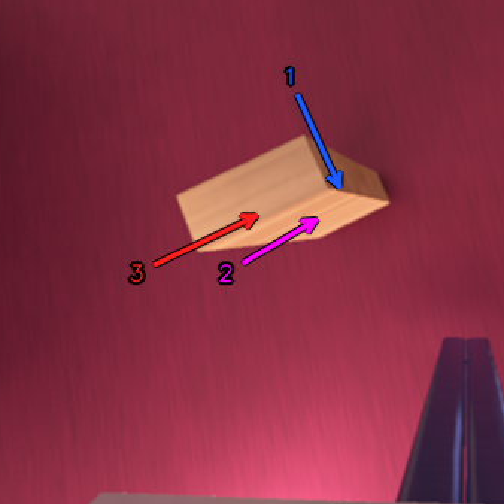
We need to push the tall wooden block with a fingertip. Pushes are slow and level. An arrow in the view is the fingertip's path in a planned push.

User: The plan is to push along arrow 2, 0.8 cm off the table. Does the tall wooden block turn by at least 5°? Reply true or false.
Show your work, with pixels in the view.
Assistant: The push goes from (244, 262) to (315, 220).
In the view, it goes mostly right.
The center of mass is at (313, 200). Projected to the push's height, it's at (343, 204).
The push's line passes through the center of mass.
Pushing right, through the center of mass, slides it with almost no turn.
Answer: false
